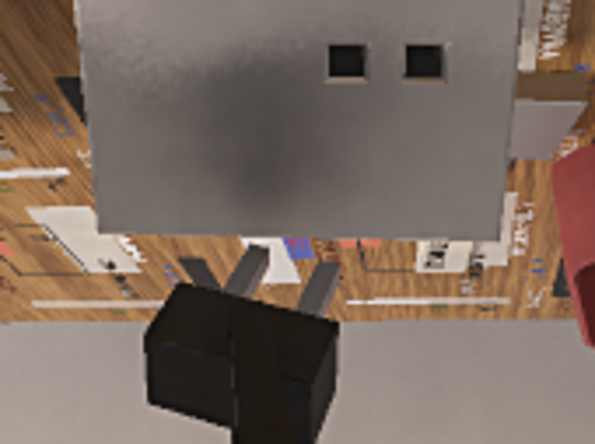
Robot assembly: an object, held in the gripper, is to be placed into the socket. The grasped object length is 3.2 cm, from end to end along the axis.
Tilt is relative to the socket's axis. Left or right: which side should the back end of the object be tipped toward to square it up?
Right
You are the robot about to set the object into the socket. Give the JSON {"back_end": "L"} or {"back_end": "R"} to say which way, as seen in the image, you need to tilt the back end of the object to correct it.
{"back_end": "R"}
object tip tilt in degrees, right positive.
17
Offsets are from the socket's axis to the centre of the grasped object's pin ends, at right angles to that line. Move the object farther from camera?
No
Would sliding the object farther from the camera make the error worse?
Yes
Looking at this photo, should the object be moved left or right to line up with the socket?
It should be moved right.
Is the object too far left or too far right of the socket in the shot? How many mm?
Left, 16.8 mm
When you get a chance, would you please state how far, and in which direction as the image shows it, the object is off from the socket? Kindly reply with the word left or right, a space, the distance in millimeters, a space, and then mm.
left 16.8 mm
